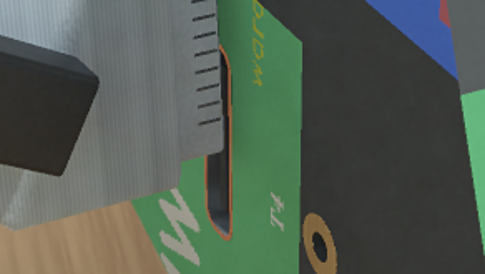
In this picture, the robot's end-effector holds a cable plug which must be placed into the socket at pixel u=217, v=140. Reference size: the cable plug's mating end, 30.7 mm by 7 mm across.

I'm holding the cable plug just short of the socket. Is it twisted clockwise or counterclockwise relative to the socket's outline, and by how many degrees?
Counterclockwise, 5 degrees.
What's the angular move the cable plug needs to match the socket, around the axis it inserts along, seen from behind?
5 degrees clockwise
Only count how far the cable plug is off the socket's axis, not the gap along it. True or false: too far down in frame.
False
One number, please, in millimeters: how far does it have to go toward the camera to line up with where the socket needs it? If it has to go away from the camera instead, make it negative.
-11.7 mm
